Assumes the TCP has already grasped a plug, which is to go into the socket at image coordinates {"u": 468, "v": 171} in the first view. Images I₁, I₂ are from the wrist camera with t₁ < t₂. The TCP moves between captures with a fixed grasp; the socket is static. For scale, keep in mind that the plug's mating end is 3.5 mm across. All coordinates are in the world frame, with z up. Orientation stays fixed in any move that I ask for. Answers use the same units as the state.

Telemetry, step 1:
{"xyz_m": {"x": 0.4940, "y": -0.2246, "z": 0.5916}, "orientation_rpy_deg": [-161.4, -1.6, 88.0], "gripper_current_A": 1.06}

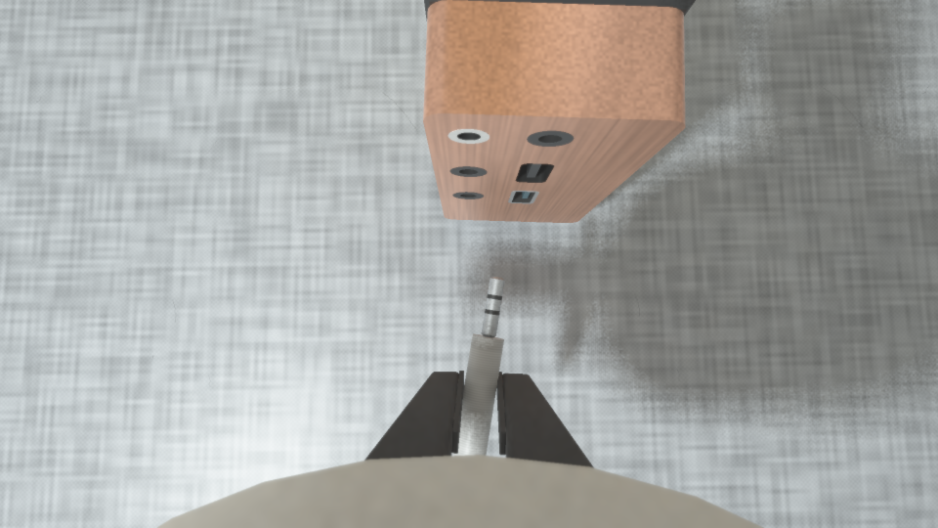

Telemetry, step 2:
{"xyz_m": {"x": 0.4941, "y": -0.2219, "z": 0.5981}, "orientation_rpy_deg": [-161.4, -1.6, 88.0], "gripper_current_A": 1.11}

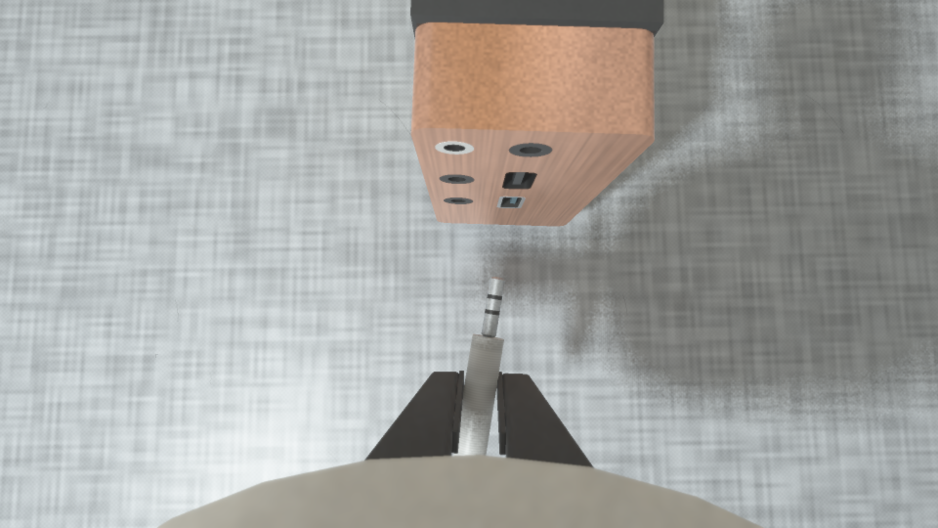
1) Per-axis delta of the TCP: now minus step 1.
{"x": 0.0001, "y": 0.0027, "z": 0.0065}

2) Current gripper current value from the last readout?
1.11 A

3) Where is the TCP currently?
{"x": 0.4941, "y": -0.2219, "z": 0.5981}
